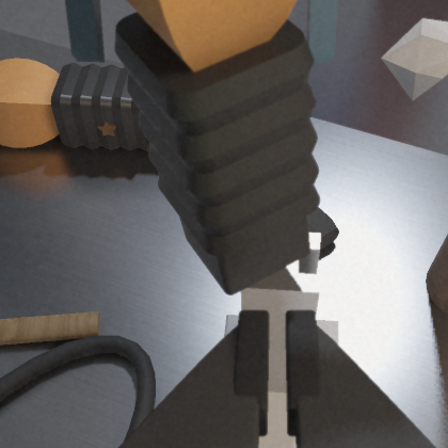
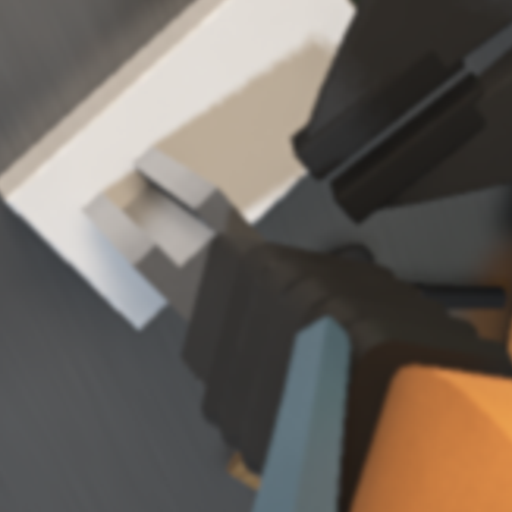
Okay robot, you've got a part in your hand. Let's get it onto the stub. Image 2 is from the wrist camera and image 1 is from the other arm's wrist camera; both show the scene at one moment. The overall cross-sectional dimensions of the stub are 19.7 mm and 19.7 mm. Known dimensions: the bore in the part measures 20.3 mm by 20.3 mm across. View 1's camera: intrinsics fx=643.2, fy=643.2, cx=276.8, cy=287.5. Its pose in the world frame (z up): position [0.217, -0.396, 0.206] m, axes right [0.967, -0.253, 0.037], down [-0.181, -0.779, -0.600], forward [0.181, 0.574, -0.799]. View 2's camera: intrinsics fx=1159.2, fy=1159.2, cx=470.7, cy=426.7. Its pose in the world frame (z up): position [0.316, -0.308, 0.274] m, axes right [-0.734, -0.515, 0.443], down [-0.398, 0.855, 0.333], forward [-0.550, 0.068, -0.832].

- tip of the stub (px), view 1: (281, 259)
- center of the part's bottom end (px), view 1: (247, 244)
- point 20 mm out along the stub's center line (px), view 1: (285, 204)
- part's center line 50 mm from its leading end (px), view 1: (214, 71)
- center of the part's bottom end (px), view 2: (259, 309)
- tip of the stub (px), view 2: (214, 267)
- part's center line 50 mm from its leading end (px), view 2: (391, 425)
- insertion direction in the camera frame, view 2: [-0.44, -0.33, 0.83]
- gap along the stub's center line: 5.8 mm
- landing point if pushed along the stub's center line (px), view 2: (250, 301)
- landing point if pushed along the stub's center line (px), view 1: (247, 259)
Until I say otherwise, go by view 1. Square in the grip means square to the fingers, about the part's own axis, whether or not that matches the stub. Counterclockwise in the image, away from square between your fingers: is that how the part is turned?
Yes
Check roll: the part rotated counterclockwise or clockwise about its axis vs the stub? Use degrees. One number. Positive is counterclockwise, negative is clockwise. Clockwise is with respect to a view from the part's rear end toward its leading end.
34.2
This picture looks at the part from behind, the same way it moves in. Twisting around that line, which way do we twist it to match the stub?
Clockwise.
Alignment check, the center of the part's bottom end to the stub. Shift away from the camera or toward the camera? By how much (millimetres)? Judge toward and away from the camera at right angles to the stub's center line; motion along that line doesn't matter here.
away, 0.3 mm
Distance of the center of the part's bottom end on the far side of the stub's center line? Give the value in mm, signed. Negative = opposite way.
-0.3
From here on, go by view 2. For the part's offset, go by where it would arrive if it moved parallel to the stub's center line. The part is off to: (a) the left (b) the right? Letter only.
b
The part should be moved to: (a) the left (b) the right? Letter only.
a
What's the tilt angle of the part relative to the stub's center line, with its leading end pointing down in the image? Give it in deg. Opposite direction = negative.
-5.4
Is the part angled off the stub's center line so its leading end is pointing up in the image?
yes
